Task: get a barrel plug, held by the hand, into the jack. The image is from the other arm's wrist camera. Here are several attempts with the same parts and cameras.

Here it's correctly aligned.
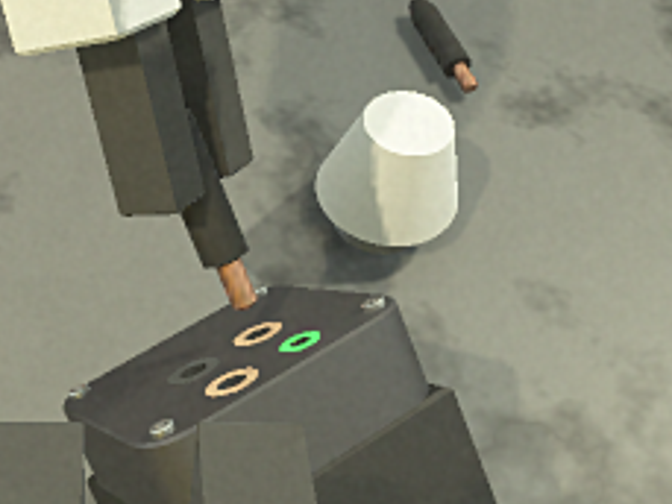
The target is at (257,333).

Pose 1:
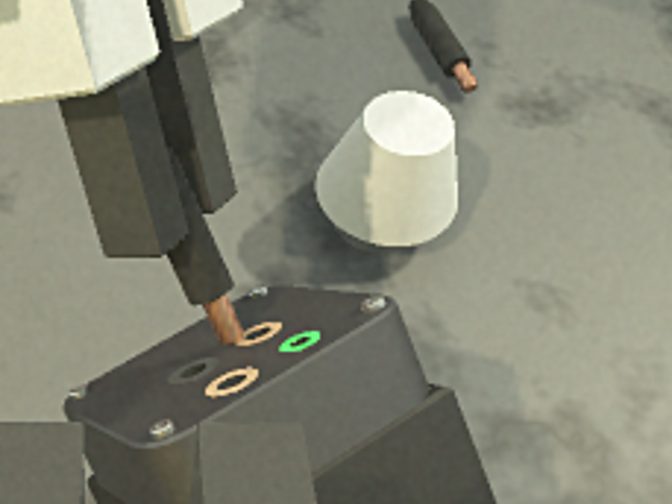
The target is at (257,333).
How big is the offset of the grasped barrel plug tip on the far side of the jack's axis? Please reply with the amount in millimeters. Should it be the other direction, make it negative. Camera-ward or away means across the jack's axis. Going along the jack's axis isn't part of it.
-1
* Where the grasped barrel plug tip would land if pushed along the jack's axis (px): (234,344)
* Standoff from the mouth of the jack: 1 mm

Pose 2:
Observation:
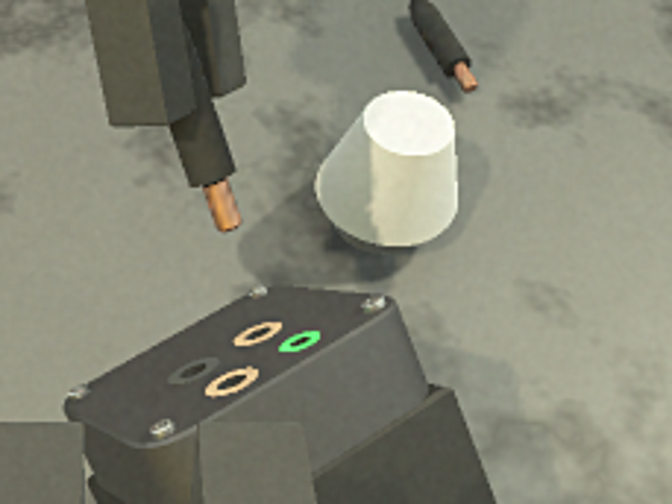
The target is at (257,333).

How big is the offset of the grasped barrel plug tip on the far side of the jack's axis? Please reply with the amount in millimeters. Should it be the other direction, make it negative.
+3
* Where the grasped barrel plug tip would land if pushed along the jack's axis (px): (270,324)
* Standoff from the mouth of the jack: 22 mm

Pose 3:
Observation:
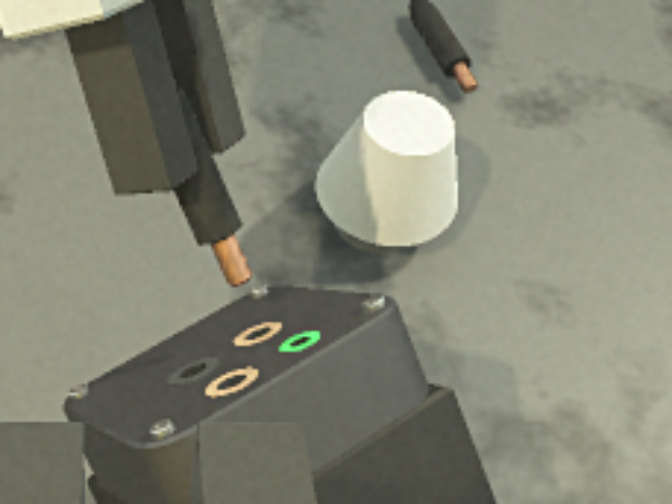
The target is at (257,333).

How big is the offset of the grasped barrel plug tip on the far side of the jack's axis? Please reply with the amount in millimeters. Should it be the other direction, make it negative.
+2
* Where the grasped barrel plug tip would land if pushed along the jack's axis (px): (261,329)
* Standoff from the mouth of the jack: 11 mm

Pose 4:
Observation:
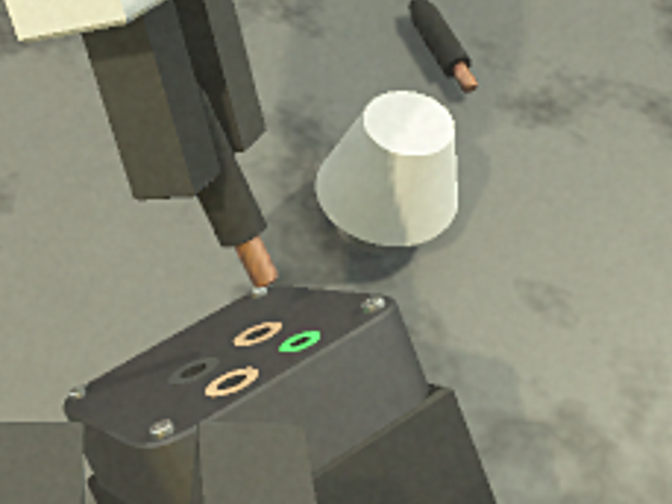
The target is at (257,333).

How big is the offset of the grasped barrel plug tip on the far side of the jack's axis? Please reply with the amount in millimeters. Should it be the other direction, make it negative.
-4
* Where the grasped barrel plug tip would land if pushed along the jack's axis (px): (285,328)
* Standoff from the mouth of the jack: 10 mm

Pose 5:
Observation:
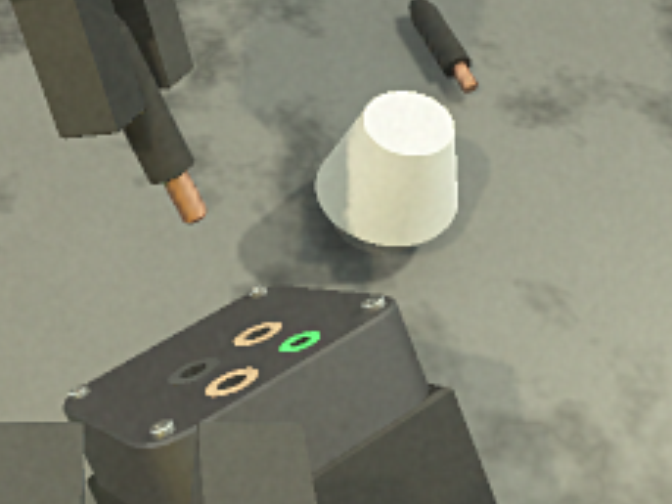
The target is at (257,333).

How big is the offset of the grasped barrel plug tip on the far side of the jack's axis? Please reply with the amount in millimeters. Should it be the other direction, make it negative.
+1
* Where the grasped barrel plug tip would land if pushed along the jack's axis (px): (246,337)
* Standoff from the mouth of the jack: 27 mm

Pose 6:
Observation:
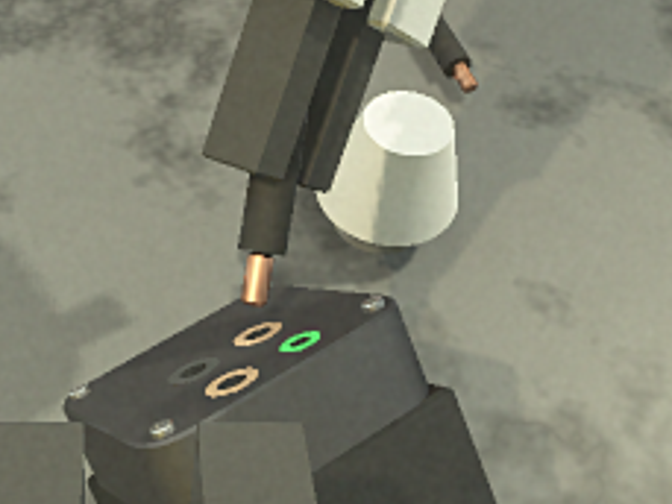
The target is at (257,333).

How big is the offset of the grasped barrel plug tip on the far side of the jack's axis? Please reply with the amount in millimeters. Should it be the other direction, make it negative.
+2
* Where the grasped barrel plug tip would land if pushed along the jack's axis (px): (262,328)
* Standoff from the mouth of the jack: 5 mm

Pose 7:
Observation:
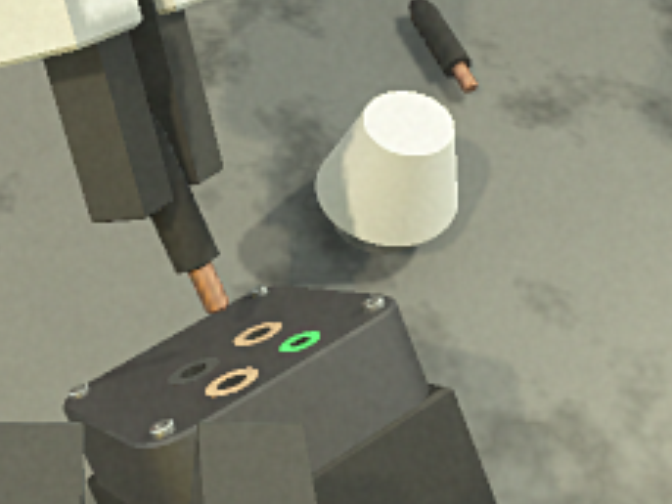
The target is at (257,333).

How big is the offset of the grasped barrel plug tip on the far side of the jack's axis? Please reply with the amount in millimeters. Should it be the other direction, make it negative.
+4
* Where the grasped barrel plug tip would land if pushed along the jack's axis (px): (231,338)
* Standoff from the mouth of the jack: 7 mm
